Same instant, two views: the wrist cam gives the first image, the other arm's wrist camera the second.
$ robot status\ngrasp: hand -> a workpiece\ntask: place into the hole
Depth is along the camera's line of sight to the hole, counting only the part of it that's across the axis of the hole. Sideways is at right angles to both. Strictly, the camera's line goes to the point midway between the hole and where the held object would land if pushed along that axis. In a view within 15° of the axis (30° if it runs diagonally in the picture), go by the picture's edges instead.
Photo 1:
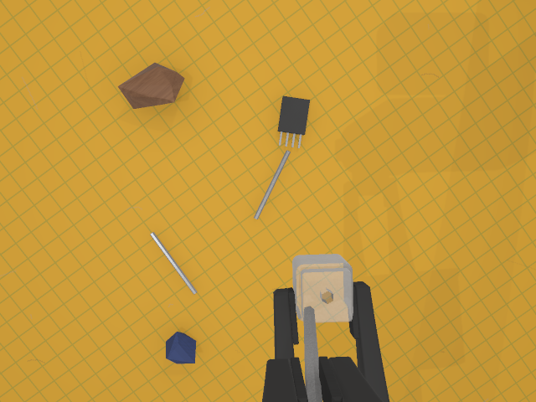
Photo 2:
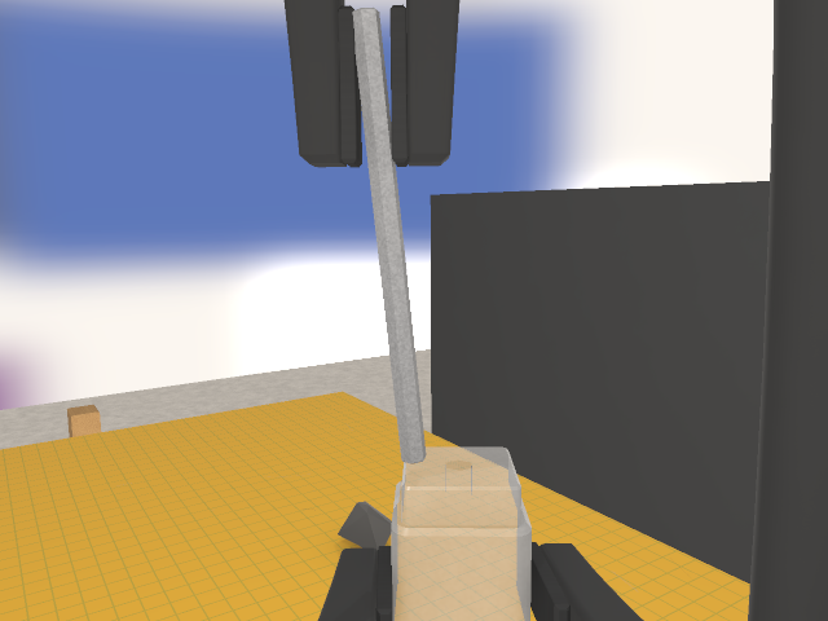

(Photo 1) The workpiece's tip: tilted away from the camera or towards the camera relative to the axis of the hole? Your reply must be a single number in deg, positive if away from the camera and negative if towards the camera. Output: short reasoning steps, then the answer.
Tip at (308, 310)
30 mm back along its center line: (311, 355)
If it were straight, that would be at (322, 348)
The difference has a component of 3.1 px away from the camera
At about 3.82 px/mm, that's 3.1 / 3.82 = 0.8 mm
Its rear end leans asin(0.8 / 30) = 2° that way, so its tip points towards the camera
=> -2

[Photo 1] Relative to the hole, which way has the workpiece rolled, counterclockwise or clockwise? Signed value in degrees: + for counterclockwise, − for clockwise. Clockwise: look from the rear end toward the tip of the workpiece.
-12

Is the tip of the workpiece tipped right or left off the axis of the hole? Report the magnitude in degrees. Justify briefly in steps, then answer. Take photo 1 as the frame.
Tip at (308, 310)
30 mm back along its center line: (311, 355)
If it were straight, that would be at (322, 348)
The difference has a component of 13.1 px left
At about 3.92 px/mm, that's 13.1 / 3.92 = 3.3 mm
Its rear end leans asin(3.3 / 30) = 6° that way, so its tip points right
=> Right, 6°

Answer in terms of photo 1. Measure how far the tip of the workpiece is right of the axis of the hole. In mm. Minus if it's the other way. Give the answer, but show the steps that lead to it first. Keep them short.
Tip at (308, 310), hole at (327, 297)
Gap along the axis ≈ 2.2 mm
Pushed straight in, it lands at (308, 308)
Its miss has a component of 22.4 px left
Scale that way ≈ 3.05 px/mm
Offset = 22.4 / 3.05 = 7.3 mm
=> -7.3

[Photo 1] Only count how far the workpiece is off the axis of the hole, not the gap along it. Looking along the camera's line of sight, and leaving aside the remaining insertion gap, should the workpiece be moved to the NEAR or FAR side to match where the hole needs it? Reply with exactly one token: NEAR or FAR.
NEAR

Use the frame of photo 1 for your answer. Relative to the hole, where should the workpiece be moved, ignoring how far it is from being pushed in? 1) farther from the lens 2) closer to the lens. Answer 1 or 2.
2
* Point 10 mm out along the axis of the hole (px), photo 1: (332, 306)
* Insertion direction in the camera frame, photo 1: [-0.02, -0.06, 1.00]
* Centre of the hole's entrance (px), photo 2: (458, 465)
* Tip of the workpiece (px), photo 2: (414, 459)
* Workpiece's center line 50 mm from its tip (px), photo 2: (374, 93)
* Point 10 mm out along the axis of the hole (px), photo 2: (458, 399)
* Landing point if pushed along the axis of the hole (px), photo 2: (414, 474)
